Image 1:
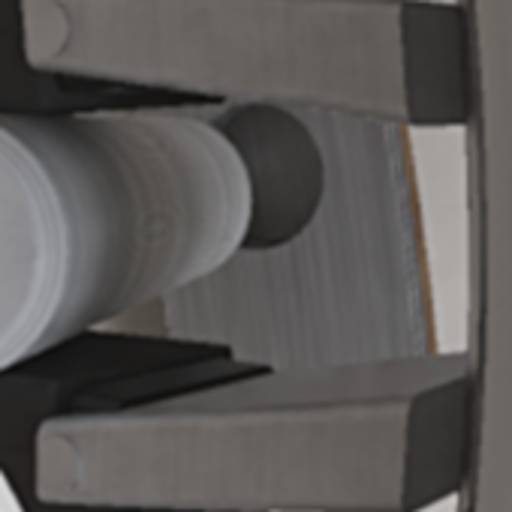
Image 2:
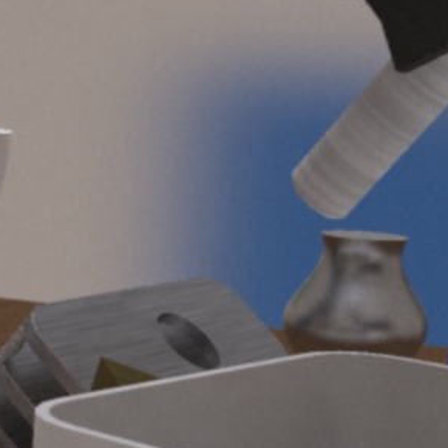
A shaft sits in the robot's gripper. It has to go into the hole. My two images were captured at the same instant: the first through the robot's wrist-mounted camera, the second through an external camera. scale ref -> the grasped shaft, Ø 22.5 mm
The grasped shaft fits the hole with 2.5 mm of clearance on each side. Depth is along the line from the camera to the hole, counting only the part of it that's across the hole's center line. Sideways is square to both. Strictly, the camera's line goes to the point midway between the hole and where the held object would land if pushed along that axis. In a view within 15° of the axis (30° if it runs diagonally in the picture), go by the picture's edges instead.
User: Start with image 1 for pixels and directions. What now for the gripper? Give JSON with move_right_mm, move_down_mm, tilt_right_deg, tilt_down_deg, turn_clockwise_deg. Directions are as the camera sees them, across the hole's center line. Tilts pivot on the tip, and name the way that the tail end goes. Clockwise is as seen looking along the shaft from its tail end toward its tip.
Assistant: {"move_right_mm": -0.6, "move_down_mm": -0.5, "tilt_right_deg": 0, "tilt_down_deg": 0, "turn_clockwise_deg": 0}
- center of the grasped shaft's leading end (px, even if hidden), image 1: [177, 198]
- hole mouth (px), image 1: [254, 176]
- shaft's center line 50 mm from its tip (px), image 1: [69, 221]
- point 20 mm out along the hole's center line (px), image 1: [235, 180]
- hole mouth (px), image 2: [188, 341]
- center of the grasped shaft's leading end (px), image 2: [314, 198]
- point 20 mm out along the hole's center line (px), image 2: [224, 301]
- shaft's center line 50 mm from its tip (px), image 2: [421, 78]
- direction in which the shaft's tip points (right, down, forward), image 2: [-0.53, 0.65, 0.55]
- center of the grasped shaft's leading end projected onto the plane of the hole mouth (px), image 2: [188, 339]
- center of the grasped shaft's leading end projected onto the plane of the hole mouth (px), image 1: [257, 179]
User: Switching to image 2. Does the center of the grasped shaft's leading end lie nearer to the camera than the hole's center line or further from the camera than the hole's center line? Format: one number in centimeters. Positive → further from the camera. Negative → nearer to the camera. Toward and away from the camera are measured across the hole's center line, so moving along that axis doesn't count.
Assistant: 0.07
